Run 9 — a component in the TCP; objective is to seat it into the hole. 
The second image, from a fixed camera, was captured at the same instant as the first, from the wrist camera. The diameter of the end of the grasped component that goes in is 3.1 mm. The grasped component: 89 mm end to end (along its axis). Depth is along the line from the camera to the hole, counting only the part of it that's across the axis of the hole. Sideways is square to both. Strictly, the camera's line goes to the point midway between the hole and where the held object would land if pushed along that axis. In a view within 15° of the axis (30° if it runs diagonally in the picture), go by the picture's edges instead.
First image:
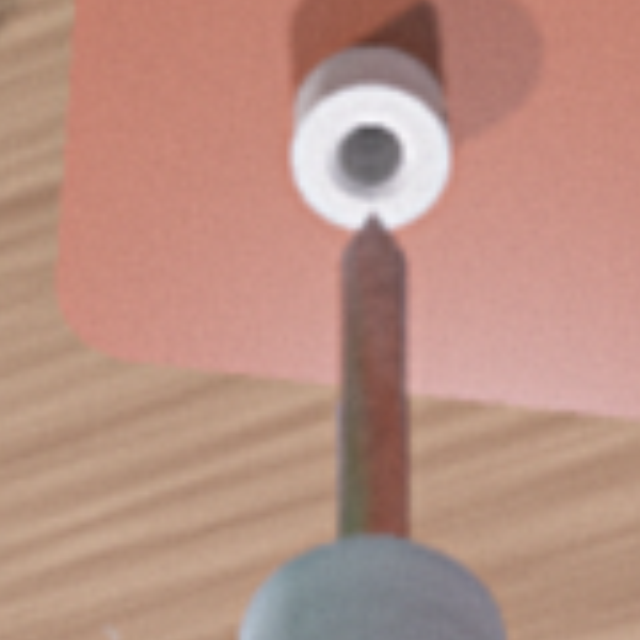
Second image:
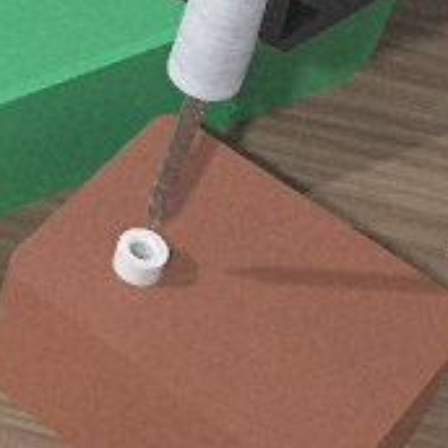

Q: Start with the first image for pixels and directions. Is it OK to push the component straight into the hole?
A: Yes. It's lined up and straight, so slide it straight in.

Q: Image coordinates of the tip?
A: (373, 213)

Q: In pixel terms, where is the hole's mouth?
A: (370, 159)

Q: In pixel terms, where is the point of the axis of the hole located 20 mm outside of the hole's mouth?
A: (370, 378)

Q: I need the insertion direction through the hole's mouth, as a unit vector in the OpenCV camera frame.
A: [0.00, -0.66, 0.75]

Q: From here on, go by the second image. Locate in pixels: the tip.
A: (151, 226)

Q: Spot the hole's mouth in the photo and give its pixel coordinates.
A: (143, 248)

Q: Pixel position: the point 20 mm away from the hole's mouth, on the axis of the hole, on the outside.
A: (172, 163)

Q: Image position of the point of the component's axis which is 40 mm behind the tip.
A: (214, 43)

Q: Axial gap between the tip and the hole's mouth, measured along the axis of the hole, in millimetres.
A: 5 mm

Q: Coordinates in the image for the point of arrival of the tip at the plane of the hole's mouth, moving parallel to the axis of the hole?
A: (144, 248)

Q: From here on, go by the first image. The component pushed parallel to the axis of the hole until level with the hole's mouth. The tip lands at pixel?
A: (373, 159)
